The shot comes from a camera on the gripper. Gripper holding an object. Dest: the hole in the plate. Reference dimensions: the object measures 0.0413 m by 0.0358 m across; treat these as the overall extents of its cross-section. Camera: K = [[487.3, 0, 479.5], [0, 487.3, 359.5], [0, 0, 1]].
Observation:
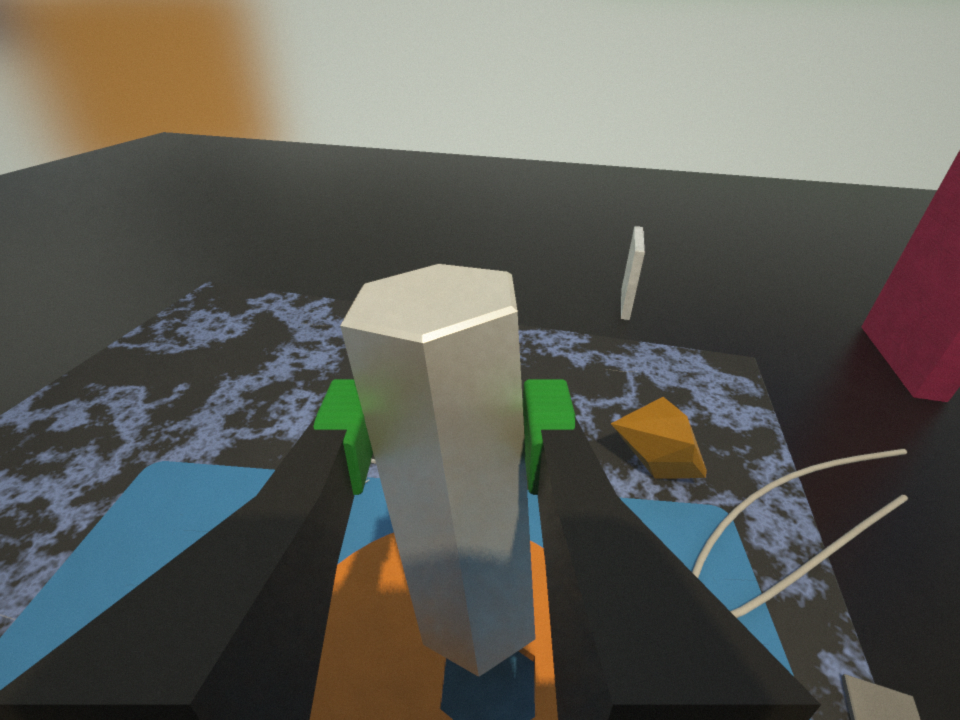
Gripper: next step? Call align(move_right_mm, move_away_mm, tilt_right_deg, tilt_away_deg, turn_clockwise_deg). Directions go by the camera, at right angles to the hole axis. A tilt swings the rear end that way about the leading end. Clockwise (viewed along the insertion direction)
align(4.5, -2.1, 6, -5, 4)
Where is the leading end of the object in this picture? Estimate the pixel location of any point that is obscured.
[479, 613]
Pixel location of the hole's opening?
[489, 681]
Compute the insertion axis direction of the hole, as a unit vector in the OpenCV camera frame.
[-0.01, 0.81, 0.59]
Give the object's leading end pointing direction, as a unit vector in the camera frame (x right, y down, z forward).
[0.09, 0.86, 0.50]
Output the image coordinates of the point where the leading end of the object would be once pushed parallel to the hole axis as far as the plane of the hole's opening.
[477, 674]
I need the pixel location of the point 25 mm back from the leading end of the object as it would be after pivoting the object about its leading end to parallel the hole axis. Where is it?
[480, 571]
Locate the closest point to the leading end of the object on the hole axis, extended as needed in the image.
[492, 620]
